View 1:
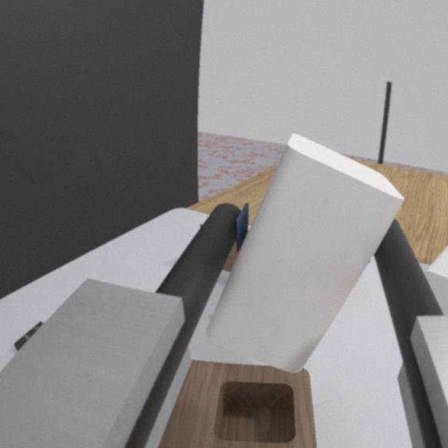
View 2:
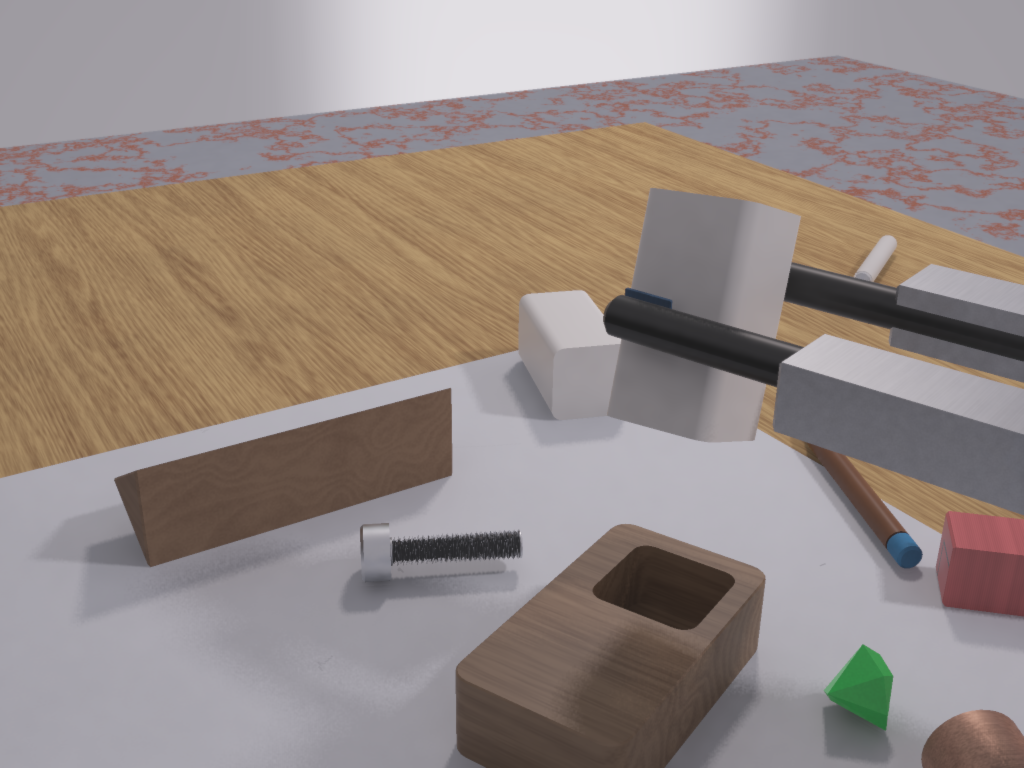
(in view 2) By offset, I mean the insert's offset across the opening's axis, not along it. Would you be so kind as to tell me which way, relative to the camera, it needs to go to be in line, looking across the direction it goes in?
Toward the camera
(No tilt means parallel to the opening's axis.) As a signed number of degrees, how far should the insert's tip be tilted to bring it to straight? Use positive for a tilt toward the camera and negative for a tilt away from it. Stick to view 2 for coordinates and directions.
-20°
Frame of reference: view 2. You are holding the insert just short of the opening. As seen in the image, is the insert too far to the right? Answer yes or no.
Yes
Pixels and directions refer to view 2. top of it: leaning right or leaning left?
right
